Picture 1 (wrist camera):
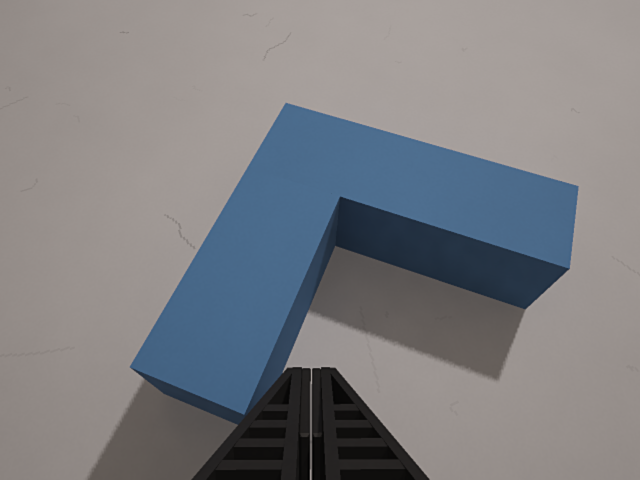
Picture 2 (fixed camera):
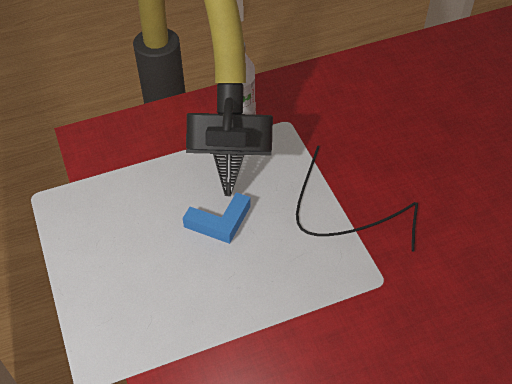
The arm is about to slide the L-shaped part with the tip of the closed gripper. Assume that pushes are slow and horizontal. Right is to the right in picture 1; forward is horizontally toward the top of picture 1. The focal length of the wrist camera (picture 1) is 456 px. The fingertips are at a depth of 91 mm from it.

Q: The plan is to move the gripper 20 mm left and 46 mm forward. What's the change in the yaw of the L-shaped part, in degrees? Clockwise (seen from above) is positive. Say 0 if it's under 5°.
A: 39
